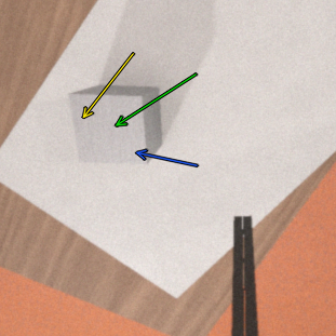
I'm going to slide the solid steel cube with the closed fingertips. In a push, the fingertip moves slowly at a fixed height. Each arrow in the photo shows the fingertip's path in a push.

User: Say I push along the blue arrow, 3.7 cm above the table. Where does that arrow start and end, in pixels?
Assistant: From (197, 165) to (137, 152)

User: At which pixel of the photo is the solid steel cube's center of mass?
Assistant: (121, 122)

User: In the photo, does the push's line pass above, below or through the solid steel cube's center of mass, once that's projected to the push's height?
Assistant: Below it

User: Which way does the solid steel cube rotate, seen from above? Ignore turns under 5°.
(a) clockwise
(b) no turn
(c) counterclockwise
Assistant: a
